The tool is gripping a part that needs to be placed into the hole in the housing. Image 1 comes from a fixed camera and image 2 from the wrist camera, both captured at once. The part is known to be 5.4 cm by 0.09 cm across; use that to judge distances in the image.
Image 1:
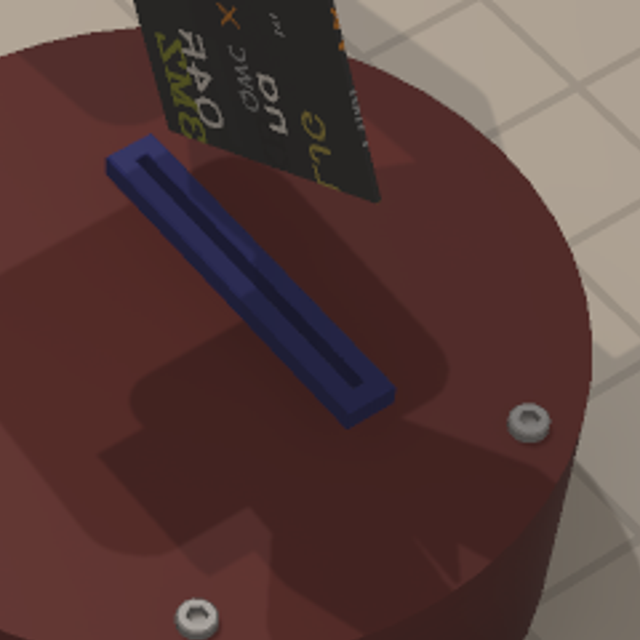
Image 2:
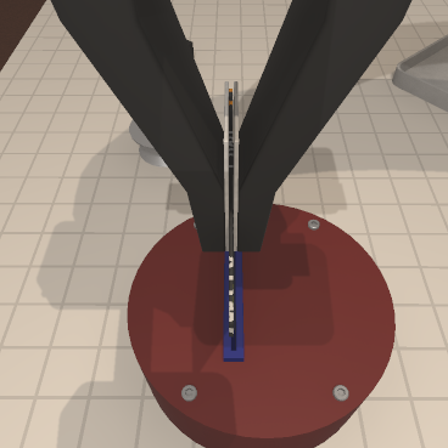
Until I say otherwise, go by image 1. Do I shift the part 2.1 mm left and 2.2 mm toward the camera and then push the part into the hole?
Not yet. That move goes the wrong way. Tilt the part's top 18° right and 24° toward the camera, pivoting on its tip. Move the part 2.1 mm left and 2.2 mm away from the camera. Then slide it straight in.
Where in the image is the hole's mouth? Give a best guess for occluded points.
(247, 267)
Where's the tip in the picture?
(270, 165)
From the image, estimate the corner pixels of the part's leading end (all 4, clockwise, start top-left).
(174, 133), (178, 130), (376, 200), (371, 203)
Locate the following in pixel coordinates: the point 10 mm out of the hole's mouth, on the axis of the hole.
(251, 223)
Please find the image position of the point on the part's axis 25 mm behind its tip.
(229, 5)
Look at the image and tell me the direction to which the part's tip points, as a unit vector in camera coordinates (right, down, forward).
[0.28, 0.80, 0.54]
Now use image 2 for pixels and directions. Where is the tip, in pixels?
(233, 256)
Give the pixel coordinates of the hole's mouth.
(233, 294)
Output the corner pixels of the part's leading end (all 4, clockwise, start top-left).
(232, 197), (234, 197), (234, 318), (232, 318)
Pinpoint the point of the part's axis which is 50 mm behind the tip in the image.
(232, 236)
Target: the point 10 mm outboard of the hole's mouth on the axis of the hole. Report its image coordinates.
(233, 282)
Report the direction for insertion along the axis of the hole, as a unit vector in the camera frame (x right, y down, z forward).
[0.00, 0.60, 0.80]
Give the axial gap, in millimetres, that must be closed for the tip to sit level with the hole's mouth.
25.4 mm
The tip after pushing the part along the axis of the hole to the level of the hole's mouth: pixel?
(233, 289)
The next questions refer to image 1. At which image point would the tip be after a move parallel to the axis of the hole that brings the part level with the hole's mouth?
(260, 279)
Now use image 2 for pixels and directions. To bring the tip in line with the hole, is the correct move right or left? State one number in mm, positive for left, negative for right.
-0.2
